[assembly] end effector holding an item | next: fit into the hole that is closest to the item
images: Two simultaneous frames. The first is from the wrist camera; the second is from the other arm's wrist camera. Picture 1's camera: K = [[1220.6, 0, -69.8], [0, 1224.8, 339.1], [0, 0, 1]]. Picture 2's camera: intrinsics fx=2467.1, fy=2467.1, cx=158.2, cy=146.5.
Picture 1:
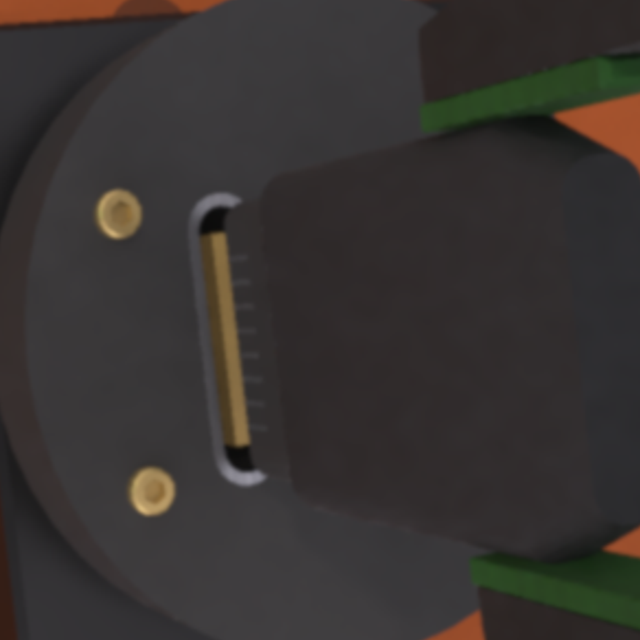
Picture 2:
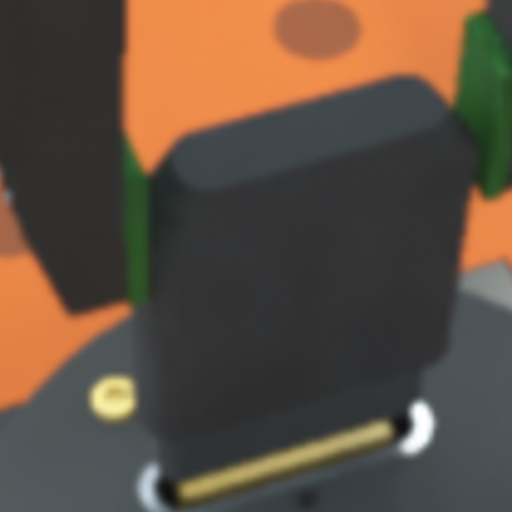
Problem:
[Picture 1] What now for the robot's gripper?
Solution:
It's lined up and straight, so slide it straight in.
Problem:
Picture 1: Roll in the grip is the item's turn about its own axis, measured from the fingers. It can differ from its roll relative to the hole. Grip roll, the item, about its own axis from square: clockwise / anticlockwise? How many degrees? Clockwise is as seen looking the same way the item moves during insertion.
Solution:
0°
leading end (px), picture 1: (259, 339)
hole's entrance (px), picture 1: (234, 339)
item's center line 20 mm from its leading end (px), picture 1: (386, 339)
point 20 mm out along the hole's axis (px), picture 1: (352, 339)
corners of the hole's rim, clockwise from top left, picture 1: (195, 210), (242, 205), (272, 466), (226, 474)
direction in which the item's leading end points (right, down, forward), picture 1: [-0.27, 0.00, 0.96]
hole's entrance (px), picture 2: (286, 455)
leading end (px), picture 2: (288, 427)
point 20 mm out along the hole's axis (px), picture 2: (294, 334)
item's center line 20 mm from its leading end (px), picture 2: (296, 302)
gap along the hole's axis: 4.8 mm
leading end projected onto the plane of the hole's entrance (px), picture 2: (286, 455)
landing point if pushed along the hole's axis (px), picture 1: (234, 339)
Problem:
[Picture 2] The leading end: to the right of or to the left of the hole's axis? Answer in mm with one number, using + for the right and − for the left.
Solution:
0.0
